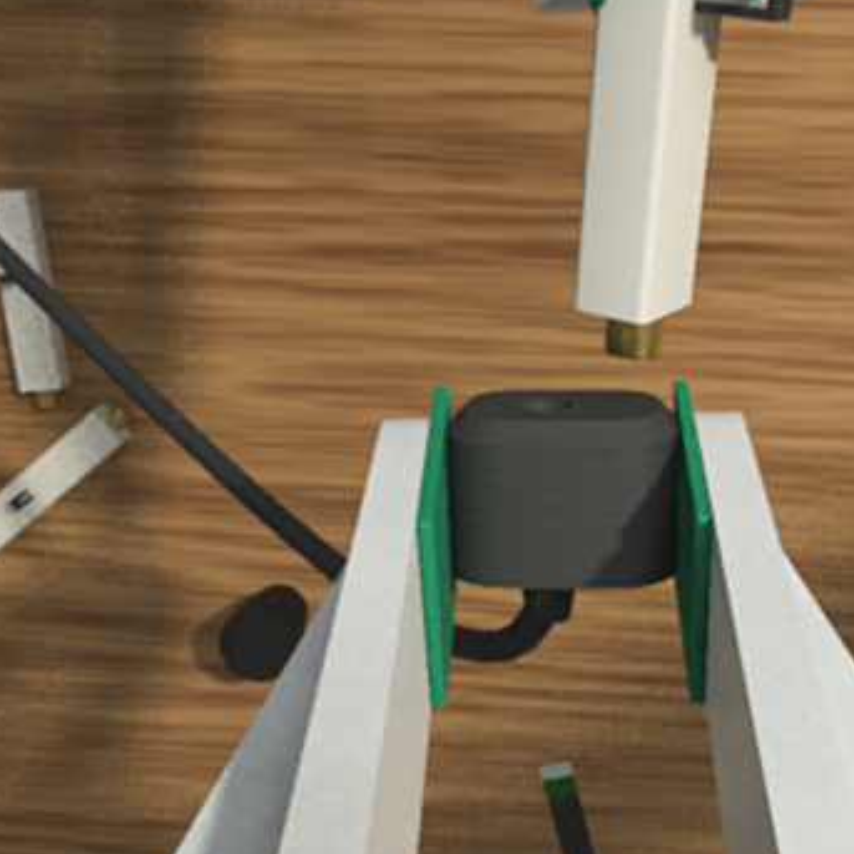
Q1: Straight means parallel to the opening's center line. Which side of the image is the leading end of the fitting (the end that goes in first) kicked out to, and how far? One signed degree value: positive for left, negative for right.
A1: 5°
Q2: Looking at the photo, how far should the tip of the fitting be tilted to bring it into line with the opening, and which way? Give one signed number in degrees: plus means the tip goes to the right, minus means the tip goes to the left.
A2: 5°
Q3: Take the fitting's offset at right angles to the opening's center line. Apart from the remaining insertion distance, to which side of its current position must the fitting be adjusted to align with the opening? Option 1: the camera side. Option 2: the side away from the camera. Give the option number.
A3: 1
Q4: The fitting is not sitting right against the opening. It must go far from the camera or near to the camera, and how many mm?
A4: Near to the camera, by 1.8 mm.
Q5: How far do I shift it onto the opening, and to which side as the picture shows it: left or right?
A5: 8.0 mm to the left
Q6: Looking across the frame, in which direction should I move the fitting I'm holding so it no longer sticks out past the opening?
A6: To the left.
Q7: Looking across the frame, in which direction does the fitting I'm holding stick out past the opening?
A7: To the right.
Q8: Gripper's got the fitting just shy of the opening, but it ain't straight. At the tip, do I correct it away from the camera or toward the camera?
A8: Toward
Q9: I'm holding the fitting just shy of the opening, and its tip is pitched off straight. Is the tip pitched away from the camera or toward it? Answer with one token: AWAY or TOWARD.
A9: AWAY
